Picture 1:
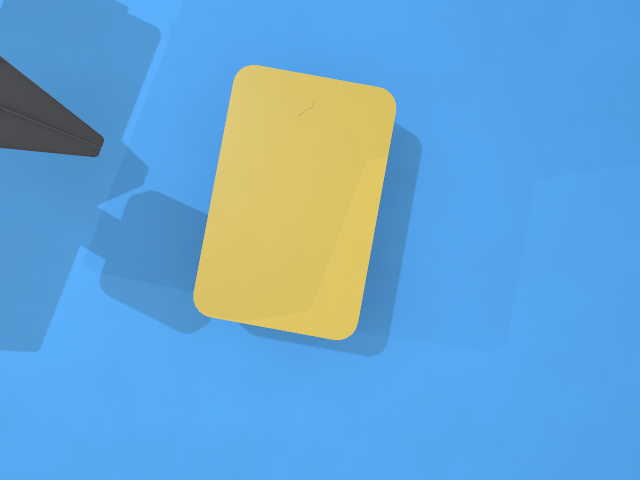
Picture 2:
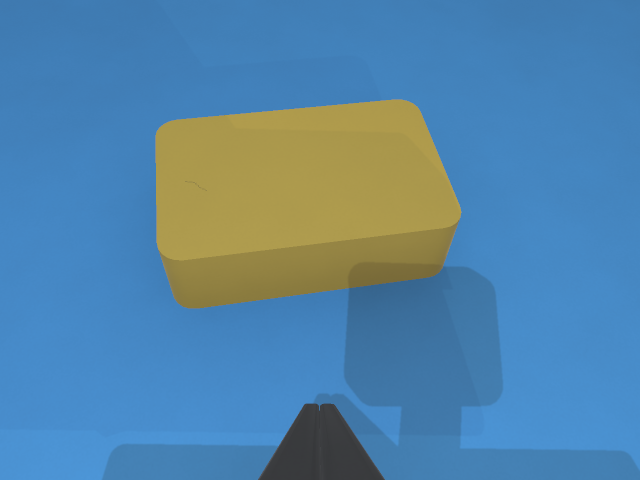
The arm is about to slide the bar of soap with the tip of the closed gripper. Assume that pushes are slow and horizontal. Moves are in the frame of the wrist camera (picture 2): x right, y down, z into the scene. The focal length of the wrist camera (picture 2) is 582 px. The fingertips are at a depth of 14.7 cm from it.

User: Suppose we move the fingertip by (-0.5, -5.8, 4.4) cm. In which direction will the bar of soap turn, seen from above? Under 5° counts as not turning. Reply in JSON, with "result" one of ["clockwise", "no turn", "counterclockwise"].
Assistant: {"result": "no turn"}

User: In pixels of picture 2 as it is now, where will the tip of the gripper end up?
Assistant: (303, 196)

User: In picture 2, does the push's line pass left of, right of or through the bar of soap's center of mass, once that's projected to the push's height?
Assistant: Through it
